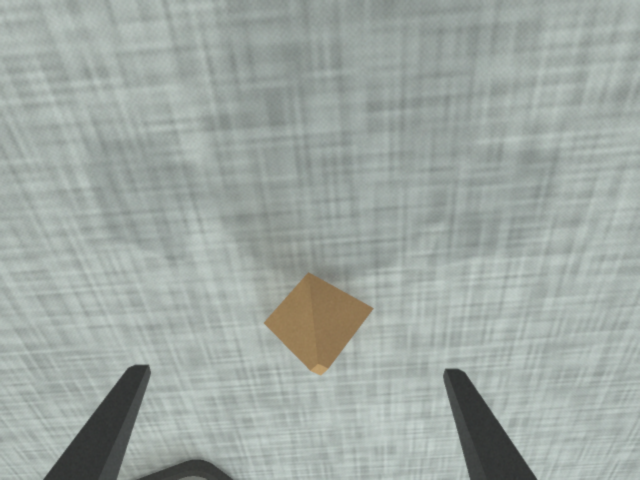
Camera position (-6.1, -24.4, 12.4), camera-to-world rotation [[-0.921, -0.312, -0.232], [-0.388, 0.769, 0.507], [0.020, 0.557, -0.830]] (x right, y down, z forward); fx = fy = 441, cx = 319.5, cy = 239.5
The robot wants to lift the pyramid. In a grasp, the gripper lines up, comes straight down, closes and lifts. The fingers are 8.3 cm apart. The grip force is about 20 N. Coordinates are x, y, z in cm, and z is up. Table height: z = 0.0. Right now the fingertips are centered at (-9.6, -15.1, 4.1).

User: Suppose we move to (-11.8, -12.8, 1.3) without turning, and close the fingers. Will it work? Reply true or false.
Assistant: false

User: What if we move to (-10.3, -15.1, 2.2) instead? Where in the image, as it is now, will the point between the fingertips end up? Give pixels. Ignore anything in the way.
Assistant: (319, 327)

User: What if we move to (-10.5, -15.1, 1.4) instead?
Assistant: (325, 311)

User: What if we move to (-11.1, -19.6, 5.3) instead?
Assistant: (434, 300)

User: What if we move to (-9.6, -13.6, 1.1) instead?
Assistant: (286, 325)

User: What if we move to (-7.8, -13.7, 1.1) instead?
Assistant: (237, 312)
